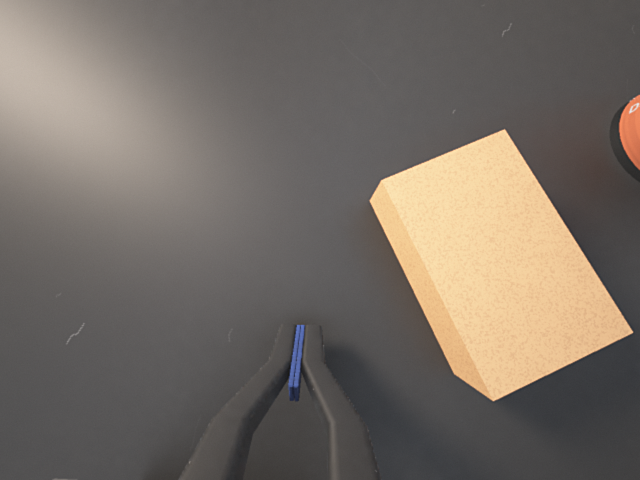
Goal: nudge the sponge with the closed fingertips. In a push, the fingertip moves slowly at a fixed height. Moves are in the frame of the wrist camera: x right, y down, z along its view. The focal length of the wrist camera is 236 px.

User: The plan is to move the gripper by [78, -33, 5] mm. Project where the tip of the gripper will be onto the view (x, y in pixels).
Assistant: [450, 265]

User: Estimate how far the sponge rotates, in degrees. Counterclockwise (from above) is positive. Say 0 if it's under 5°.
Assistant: 0

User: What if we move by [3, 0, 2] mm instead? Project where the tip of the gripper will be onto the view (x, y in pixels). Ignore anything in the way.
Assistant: [306, 330]
